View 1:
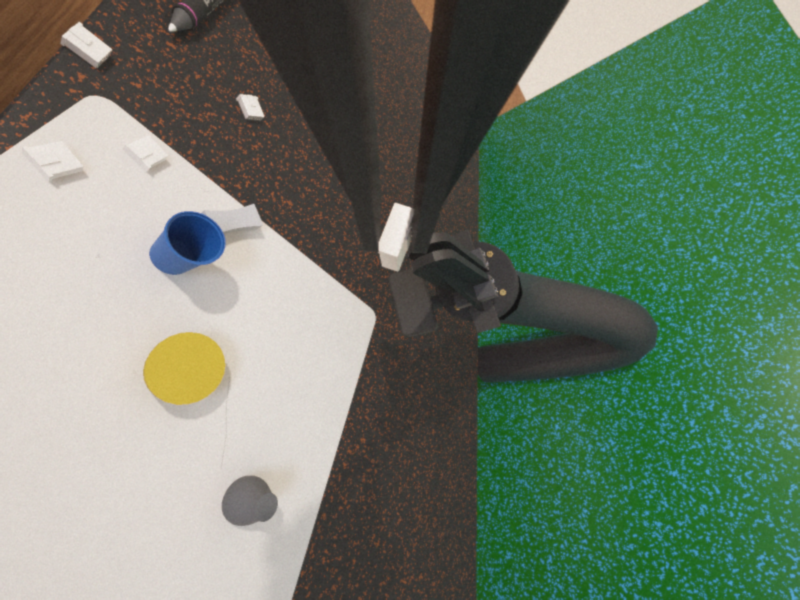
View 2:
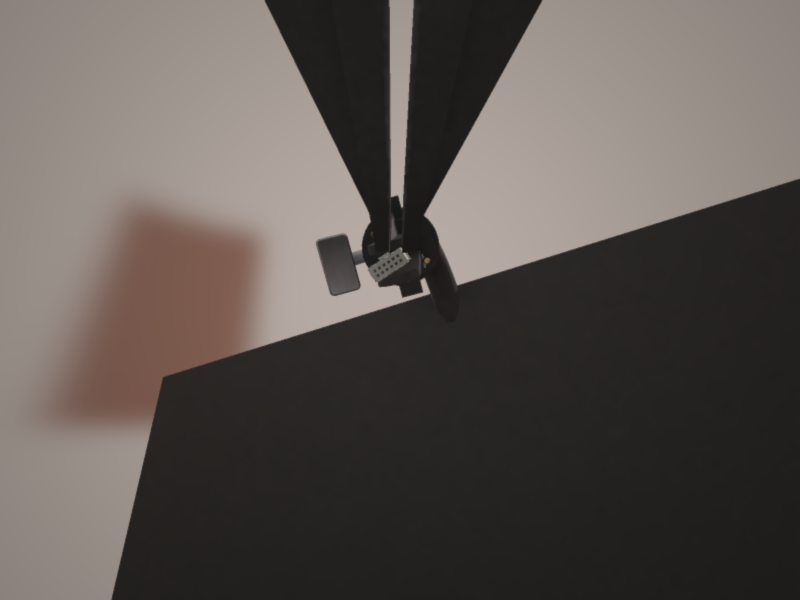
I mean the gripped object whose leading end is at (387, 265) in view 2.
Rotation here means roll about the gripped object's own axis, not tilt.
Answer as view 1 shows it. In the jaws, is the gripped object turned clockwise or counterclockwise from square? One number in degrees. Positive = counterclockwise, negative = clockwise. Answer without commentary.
-19

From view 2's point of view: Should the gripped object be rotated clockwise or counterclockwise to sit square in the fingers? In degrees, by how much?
clockwise, 19 deg
